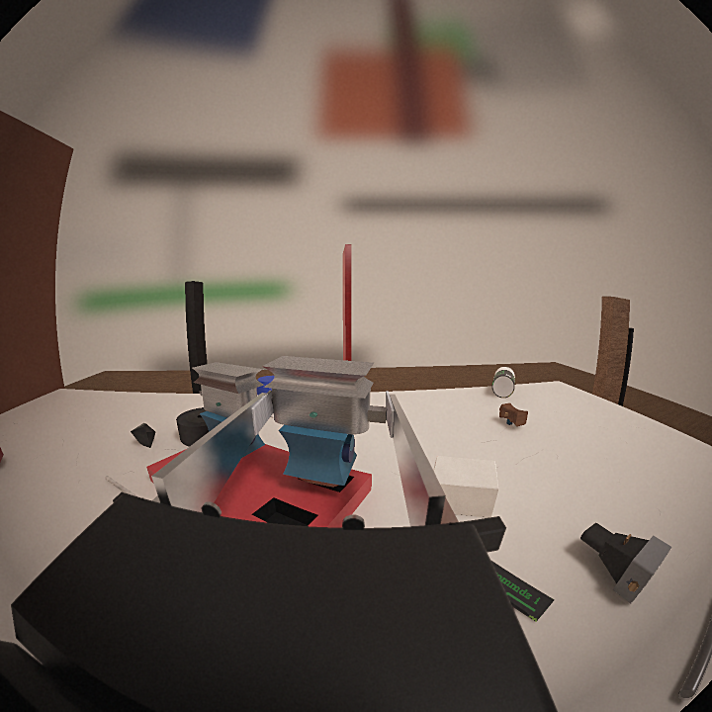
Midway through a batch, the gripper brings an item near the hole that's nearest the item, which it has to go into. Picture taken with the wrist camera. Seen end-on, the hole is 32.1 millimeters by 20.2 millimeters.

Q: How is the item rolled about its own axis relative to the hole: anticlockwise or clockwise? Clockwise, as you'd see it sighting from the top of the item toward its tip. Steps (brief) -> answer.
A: Across its tip, its midline runs from (309, 477) to (335, 481)
Matched to the hole, that would run from (310, 475) to (334, 483)
So it's rolled about 13° anticlockwise
So: Anticlockwise
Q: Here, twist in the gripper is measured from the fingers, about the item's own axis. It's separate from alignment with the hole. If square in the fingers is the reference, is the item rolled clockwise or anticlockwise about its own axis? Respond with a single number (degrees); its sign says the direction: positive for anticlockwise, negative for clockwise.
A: -12
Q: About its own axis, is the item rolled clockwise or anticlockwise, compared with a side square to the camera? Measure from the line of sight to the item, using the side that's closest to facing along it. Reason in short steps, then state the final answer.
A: Across its tip, its midline runs from (309, 477) to (335, 481)
Square to the camera, that would run from (308, 479) to (336, 479)
So it's rolled about 20° clockwise
So: Clockwise
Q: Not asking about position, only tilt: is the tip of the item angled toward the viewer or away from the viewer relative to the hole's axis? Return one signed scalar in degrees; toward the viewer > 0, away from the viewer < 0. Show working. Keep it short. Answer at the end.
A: Tip at (322, 479)
50 mm back along its center line: (319, 409)
If it were straight, that would be at (318, 408)
The difference has a component of 1.7 px toward the viewer
At about 0.59 px/mm, that's 1.7 / 0.59 = 2.9 mm
Its top leans asin(2.9 / 50) = 3° that way, so its tip points away from the viewer
So: -3
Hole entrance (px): (326, 478)
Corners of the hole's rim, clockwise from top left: (297, 478), (313, 465), (354, 476), (340, 492)
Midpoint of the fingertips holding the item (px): (328, 402)
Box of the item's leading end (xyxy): [306, 472, 338, 487]
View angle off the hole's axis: 56 deg
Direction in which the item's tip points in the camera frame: [-0.02, 0.97, 0.23]
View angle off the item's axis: 53 deg
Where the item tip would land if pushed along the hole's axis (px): (322, 481)
